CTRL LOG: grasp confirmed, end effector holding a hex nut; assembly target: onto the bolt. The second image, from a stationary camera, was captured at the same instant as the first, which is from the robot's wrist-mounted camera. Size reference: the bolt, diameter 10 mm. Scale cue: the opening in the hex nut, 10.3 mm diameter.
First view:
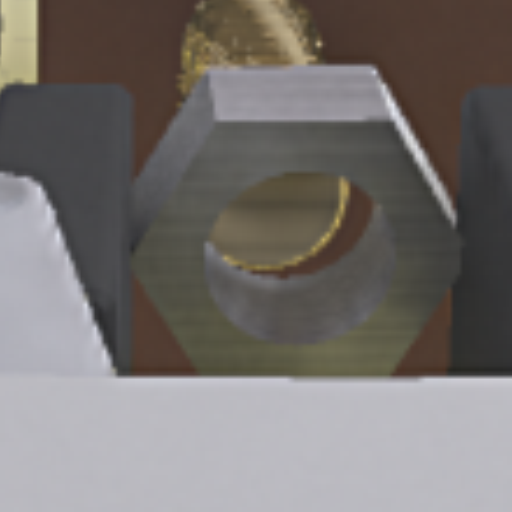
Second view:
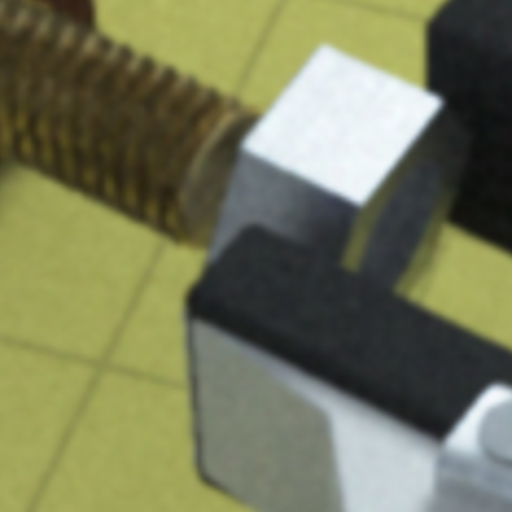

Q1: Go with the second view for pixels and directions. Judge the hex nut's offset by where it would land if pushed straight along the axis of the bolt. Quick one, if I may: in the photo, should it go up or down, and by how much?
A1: Down, 1.4 mm
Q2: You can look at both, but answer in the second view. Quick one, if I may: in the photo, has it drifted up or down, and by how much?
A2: Up, 1.4 mm
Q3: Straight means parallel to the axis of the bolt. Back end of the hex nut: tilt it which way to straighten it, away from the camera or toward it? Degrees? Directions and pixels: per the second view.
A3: Toward the camera, 4.6°
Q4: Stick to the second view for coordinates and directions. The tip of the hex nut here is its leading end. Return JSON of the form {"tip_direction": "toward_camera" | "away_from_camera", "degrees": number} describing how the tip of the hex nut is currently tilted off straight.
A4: {"tip_direction": "toward_camera", "degrees": 4.6}
